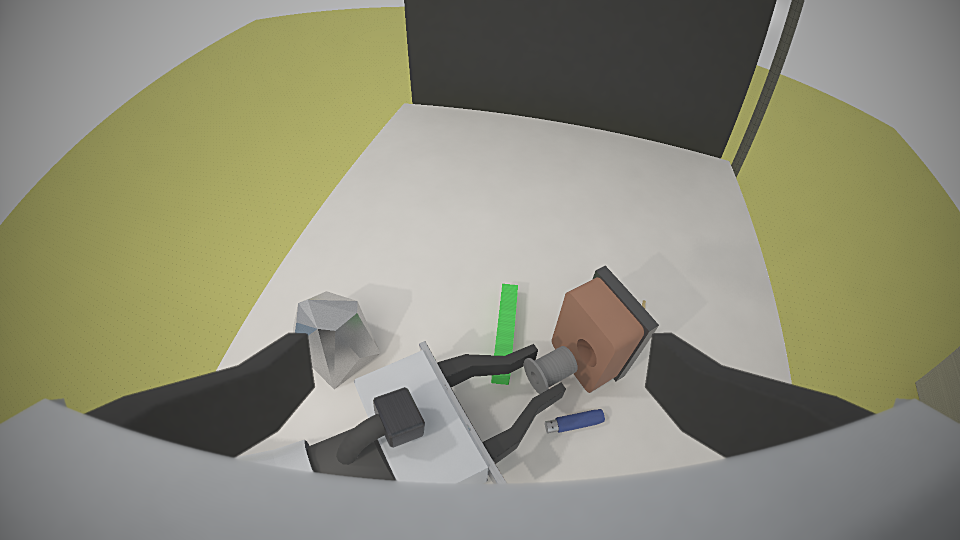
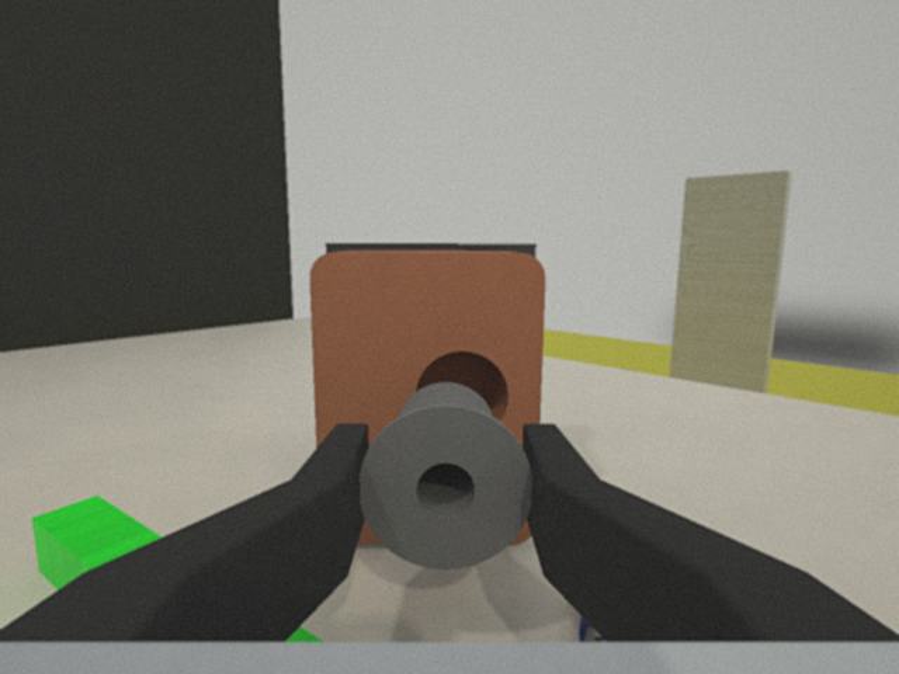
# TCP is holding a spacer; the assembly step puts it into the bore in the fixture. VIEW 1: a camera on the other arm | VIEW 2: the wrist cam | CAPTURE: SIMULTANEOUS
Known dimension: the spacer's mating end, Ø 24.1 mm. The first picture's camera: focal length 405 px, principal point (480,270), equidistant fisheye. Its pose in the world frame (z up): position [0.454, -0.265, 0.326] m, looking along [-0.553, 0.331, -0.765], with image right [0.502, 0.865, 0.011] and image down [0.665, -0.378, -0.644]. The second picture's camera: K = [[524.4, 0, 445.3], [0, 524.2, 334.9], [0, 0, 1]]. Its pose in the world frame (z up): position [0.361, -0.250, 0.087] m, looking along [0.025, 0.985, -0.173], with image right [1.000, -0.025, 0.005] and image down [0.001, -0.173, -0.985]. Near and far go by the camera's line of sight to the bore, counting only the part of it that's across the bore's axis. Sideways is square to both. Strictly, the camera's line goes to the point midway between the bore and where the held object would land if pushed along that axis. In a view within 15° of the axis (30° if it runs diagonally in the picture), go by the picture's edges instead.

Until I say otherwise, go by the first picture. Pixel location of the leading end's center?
(568,359)
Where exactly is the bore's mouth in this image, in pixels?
(586,353)
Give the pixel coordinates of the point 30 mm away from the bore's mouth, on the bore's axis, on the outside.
(556,370)
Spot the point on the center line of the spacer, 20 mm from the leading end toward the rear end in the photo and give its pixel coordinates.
(547,370)
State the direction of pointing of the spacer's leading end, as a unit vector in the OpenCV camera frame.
[0.88, -0.36, 0.32]
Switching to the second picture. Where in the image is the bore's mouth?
(462,396)
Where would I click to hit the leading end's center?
(445,429)
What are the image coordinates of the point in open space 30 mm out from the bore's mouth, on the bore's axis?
(466,436)
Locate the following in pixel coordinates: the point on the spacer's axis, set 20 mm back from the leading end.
(445,463)
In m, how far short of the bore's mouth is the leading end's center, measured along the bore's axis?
0.014 m
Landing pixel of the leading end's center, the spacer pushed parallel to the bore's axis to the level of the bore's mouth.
(445,411)
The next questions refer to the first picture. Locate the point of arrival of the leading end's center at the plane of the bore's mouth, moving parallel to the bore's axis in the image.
(582,351)
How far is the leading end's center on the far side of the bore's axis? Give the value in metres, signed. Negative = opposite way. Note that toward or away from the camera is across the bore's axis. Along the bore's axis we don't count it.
0.005
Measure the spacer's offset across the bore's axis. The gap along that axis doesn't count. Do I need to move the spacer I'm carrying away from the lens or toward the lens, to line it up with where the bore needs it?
I need to move it toward the lens.
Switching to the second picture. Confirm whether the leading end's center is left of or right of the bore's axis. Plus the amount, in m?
0.005 m left
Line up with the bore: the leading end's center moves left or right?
Right
